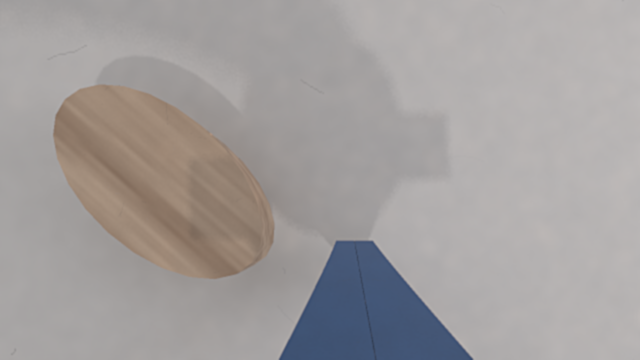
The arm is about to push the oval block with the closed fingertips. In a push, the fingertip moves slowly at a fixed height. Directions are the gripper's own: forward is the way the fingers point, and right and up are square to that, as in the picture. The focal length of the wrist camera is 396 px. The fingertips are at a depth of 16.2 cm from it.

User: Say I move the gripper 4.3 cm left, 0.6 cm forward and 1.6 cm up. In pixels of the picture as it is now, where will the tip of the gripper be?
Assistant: (249, 214)

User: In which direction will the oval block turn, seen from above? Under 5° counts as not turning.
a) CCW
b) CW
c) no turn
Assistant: c

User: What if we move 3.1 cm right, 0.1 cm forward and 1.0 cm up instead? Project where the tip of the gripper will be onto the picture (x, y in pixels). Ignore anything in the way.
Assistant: (430, 230)

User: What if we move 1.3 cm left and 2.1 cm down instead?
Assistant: (322, 301)
